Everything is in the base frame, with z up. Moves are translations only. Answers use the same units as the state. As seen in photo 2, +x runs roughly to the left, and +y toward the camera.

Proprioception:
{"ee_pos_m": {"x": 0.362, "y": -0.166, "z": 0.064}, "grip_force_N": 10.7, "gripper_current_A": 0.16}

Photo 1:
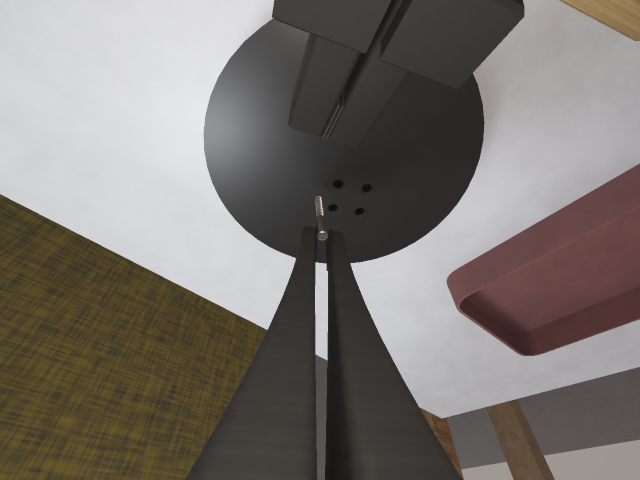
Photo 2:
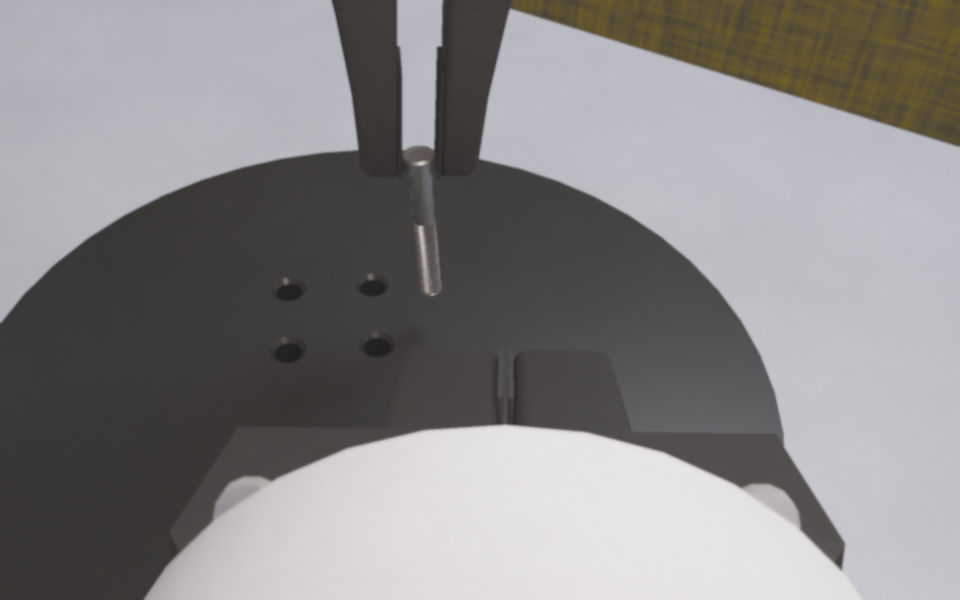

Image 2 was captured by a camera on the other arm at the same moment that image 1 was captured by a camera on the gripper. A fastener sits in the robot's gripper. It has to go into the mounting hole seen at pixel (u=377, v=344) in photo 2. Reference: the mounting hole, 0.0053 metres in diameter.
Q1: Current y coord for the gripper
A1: -0.166
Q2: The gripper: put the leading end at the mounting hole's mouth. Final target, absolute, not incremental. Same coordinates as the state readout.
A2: {"x": 0.373, "y": -0.160, "z": 0.055}
